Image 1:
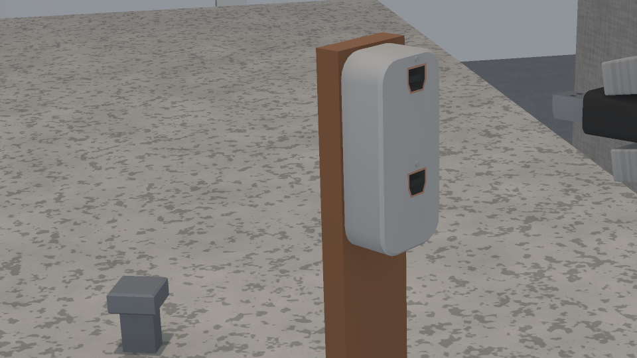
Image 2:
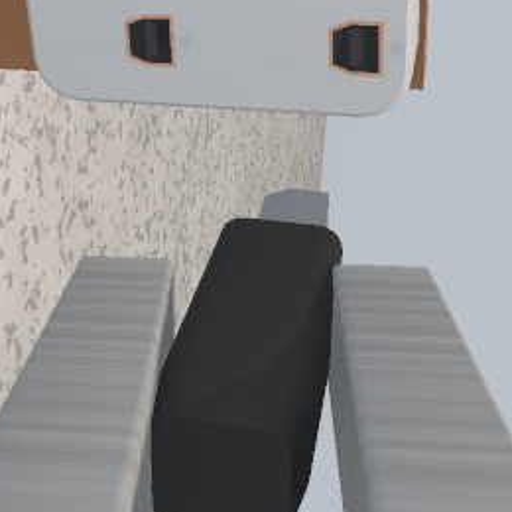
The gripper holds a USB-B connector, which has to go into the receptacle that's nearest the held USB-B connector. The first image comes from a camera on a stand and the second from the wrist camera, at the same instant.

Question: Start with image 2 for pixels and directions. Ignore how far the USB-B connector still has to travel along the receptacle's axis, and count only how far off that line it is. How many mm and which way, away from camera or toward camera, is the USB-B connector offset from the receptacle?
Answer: 1 mm away from the camera.
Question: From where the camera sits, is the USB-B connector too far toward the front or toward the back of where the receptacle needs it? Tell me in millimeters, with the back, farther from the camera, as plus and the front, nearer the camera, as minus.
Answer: +1 mm
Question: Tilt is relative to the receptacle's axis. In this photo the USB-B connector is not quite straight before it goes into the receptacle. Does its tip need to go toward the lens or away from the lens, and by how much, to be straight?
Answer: Toward the lens, 3°
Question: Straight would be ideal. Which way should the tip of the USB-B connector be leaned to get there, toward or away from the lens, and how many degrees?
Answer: Toward the lens, 3°
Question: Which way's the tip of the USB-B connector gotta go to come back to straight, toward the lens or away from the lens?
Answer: Toward
